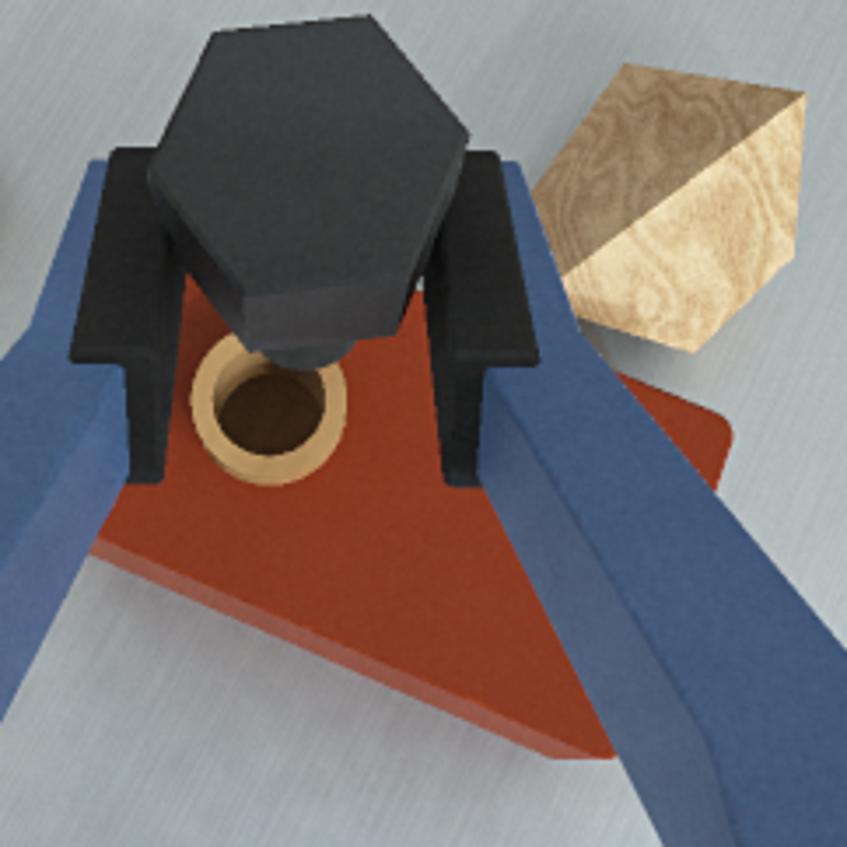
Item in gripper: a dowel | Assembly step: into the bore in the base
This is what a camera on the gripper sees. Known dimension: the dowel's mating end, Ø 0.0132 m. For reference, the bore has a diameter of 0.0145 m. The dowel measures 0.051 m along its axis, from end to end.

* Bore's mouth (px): (269, 399)
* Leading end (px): (304, 310)
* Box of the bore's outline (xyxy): [212, 343, 325, 456]
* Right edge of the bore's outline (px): (325, 399)
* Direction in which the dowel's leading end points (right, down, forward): [-0.01, 0.33, 0.94]
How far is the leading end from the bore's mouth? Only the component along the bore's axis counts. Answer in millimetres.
Hard to tell when looking along the axis: roughly 26 to 49 mm. A look from the side would settle it.
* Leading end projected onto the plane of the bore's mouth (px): (303, 381)
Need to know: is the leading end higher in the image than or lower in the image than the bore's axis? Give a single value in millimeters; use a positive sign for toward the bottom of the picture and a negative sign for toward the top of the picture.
-2.4
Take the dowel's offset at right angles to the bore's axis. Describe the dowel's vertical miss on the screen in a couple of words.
Too far up
